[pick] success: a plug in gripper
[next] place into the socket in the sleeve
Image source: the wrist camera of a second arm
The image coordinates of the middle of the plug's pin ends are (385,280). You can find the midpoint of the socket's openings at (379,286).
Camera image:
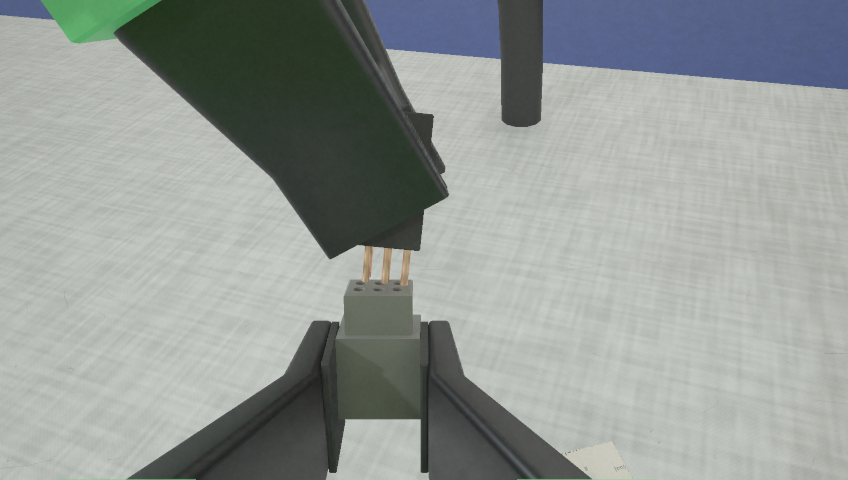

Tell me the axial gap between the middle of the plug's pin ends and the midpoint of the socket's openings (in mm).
0.7 mm
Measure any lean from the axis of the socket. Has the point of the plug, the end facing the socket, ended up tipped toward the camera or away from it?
Toward the camera
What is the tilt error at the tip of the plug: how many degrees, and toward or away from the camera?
4.0° toward the camera
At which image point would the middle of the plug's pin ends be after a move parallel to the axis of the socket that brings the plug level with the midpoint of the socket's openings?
(385,284)
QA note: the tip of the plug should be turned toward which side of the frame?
Right
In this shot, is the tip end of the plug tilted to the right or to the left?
It's tilted to the left.
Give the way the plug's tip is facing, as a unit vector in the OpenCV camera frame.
[-0.10, 0.98, 0.18]
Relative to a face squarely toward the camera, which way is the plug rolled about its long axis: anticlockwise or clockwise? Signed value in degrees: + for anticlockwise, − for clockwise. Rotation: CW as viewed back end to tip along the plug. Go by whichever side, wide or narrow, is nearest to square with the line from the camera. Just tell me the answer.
-1.8
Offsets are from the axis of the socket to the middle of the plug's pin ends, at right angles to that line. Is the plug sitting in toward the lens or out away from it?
out
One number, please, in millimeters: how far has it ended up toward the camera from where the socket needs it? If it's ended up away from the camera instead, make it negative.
-0.9 mm
